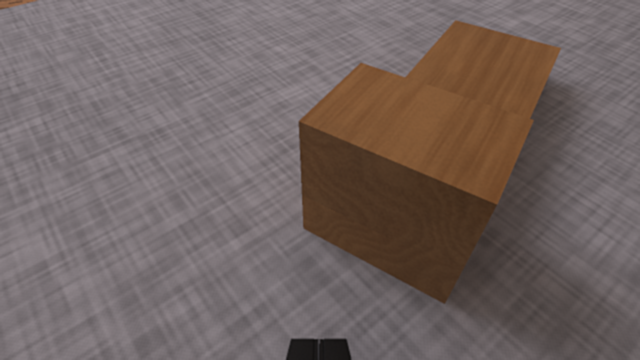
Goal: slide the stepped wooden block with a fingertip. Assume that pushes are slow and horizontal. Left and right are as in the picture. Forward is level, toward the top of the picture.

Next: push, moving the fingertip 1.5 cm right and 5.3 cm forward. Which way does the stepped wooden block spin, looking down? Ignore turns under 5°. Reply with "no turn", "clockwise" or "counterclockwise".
clockwise

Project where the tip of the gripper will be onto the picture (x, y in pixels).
(361, 196)

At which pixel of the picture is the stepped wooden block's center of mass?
(441, 132)

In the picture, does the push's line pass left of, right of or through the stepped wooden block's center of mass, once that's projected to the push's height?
Left of it

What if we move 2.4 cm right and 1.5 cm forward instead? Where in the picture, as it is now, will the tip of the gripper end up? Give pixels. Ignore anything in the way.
(404, 304)
